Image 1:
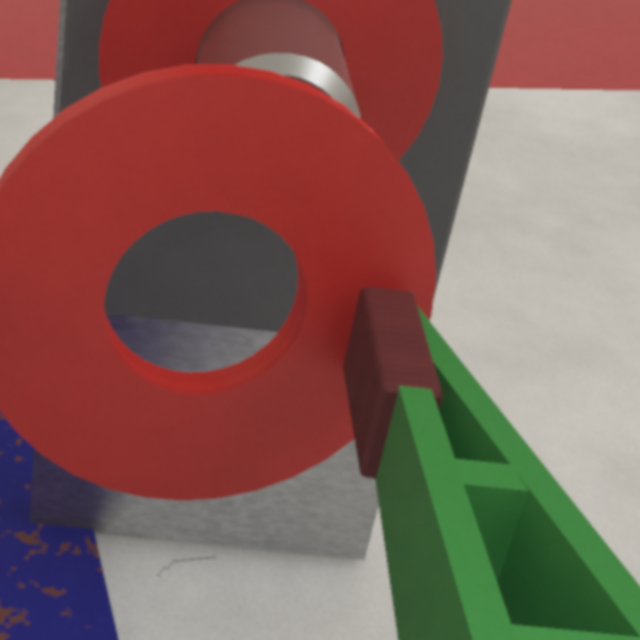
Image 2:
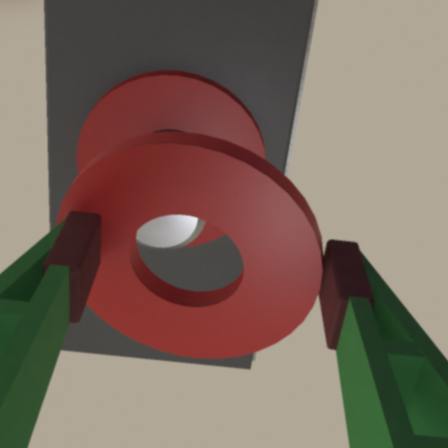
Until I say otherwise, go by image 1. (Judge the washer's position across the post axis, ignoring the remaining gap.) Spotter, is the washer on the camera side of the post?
No
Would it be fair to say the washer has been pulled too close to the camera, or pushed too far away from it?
pushed
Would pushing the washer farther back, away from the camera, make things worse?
Yes
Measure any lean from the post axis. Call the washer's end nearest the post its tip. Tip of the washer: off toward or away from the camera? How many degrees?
Away, 5°
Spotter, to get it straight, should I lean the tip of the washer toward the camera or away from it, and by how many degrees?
Toward the camera, 5°
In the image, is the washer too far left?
Yes
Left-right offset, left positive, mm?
9.5 mm
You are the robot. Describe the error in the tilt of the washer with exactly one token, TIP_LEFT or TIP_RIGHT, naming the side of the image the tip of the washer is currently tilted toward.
TIP_LEFT
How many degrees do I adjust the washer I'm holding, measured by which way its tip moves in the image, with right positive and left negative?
9°
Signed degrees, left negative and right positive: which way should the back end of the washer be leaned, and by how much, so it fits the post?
-9°
